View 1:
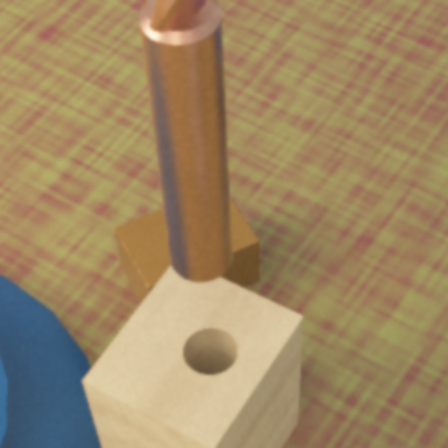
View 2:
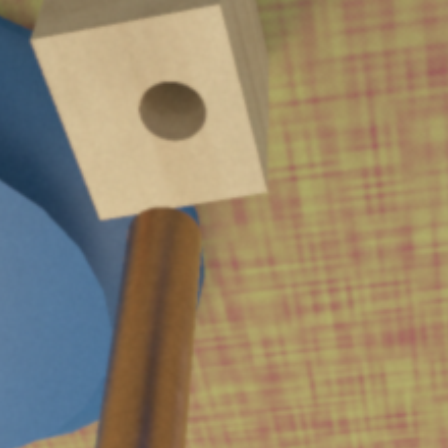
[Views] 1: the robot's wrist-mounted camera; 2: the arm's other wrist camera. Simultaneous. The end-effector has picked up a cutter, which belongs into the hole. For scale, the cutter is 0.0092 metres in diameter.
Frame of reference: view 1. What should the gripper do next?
Shift the cutter 1.2 mm away from the camera. Then slide it straight in.
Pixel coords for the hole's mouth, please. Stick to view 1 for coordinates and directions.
[210, 351]
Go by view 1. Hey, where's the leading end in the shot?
[201, 260]
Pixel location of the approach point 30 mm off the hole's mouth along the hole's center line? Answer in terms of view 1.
[201, 239]
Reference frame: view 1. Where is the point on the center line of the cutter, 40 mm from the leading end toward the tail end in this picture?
[182, 45]
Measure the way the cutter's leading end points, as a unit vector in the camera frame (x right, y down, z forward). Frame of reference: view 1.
[0.04, 0.49, 0.87]
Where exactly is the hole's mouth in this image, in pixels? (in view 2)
[172, 111]
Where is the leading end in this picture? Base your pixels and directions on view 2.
[165, 232]
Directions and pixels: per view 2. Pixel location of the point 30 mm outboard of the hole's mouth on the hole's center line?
[156, 243]
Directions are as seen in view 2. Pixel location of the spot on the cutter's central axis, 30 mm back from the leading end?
[145, 404]
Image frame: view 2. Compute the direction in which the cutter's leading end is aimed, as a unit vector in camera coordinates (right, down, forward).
[-0.01, -0.72, 0.69]
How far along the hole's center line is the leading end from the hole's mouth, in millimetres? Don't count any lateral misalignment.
26.5 mm
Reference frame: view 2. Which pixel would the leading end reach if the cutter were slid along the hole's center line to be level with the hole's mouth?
[178, 117]
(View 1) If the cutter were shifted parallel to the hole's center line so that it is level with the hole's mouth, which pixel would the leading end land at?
[210, 357]
